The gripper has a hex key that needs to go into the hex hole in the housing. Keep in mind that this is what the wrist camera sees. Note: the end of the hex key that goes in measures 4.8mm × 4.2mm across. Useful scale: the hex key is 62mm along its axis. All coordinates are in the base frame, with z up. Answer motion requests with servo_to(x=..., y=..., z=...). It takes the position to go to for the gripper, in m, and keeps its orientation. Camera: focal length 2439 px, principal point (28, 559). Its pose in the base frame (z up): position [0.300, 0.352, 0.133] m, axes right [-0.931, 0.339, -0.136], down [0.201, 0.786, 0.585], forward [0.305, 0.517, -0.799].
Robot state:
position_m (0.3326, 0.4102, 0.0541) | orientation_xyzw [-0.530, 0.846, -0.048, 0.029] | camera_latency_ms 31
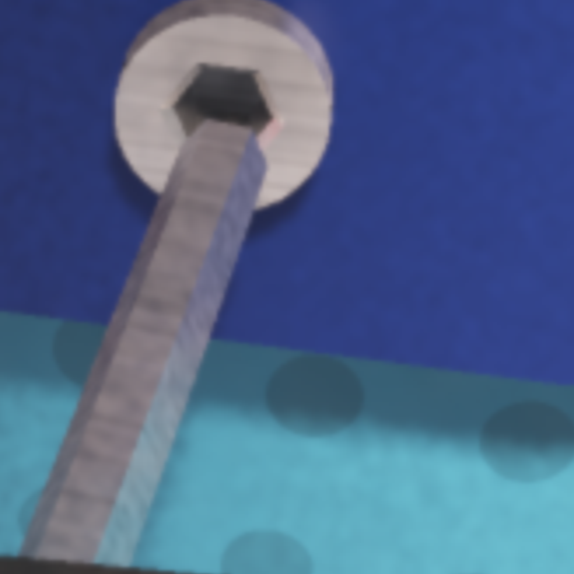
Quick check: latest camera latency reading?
31 ms
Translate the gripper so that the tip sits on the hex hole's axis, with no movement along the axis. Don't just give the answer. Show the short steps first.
Now at (0.3326, 0.4102, 0.0541)
Move by (0.0006, 0.0001, 0.0000)
x: 0.3326 + 0.0006 = 0.3332
y: 0.4102 + 0.0001 = 0.4103
z: 0.0541 + 0.0000 = 0.0541
So: servo_to(x=0.3332, y=0.4103, z=0.0541)
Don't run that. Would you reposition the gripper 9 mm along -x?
servo_to(x=0.3236, y=0.4102, z=0.0541)
